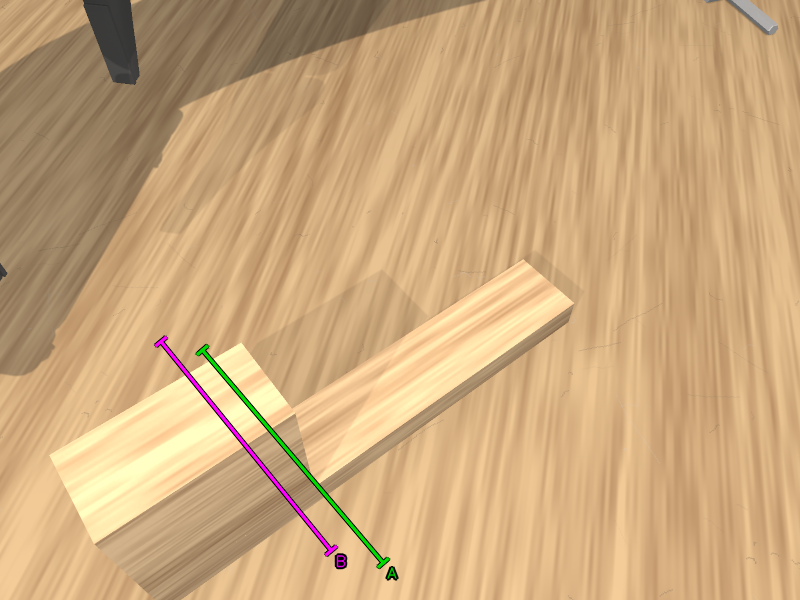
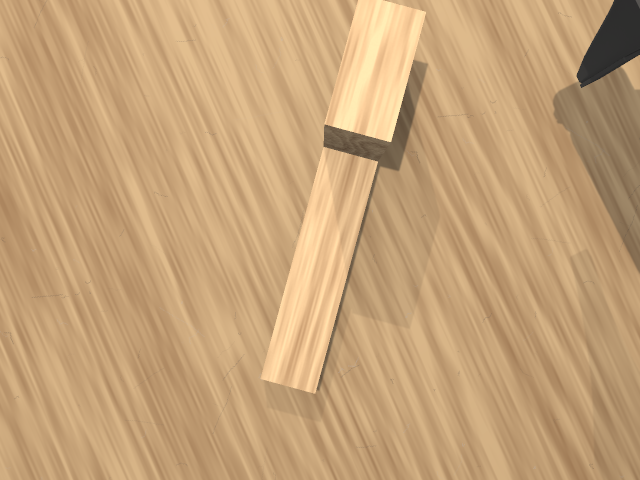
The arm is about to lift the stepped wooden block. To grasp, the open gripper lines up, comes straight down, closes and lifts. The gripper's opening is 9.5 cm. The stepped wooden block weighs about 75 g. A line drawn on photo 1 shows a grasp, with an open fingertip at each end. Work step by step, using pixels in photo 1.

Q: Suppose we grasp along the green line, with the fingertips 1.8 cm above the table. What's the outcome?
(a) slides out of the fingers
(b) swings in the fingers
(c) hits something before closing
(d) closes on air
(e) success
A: Open fingertips: (202, 350) and (383, 562)
Way in: clear.
The fingers overlap it by 4.2 cm from their tips.
Width at the pads: 2.7 cm
Once gripped, the pads press on it head-on.
Weight: about 75 g
Center of mass: (282, 441), 0.1 cm horizontally from the middle of where it's gripped
The pads can hold that.
Answer: e
